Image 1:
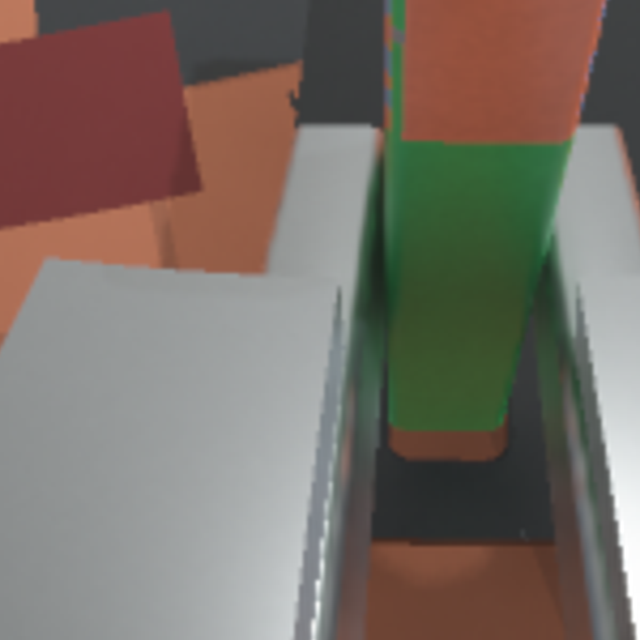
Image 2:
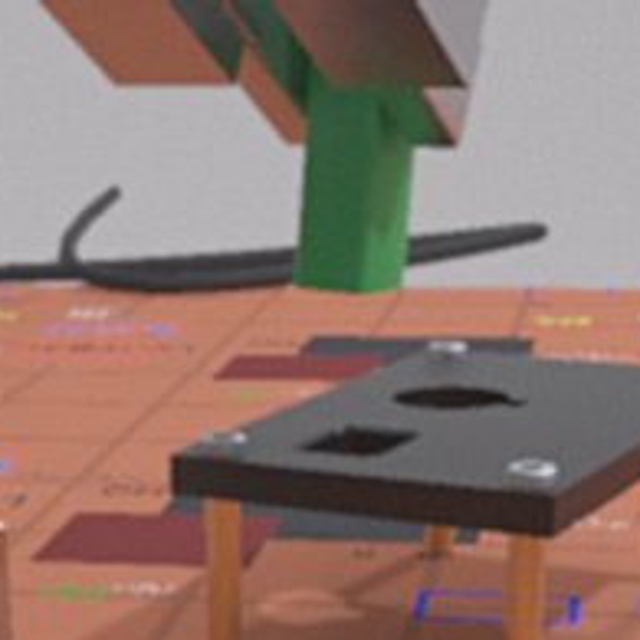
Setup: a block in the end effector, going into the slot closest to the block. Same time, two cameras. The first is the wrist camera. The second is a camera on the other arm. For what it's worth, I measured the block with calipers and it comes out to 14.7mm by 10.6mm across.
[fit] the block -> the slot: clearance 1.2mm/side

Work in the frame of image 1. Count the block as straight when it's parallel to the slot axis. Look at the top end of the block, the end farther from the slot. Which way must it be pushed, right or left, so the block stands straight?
Left
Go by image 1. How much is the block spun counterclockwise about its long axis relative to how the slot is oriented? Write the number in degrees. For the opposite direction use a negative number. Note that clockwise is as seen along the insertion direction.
+1
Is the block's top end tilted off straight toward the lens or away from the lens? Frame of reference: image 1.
Away from the lens, 4 degrees.
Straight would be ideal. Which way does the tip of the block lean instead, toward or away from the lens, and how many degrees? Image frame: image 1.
Toward the lens, 4°
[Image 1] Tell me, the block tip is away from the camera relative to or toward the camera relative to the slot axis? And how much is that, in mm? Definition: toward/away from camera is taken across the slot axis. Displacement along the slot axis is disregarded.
3.1 mm toward
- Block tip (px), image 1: (445, 360)
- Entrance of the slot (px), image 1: (448, 387)
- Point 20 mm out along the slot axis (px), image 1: (445, 335)
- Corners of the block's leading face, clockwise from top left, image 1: (390, 292), (498, 294), (503, 430), (387, 429)
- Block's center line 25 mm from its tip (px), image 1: (456, 250)
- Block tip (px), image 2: (348, 288)
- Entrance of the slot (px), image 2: (356, 440)
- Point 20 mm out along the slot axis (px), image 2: (358, 294)
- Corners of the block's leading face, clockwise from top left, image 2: (290, 288), (336, 280), (405, 288), (362, 296)
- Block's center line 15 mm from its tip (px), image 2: (358, 170)
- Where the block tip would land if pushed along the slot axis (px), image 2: (346, 445)
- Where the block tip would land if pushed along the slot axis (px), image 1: (447, 413)
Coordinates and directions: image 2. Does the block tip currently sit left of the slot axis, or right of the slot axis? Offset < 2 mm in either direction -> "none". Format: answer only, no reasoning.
none
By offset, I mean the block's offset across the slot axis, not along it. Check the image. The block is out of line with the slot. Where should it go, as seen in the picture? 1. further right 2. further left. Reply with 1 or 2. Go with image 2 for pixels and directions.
1
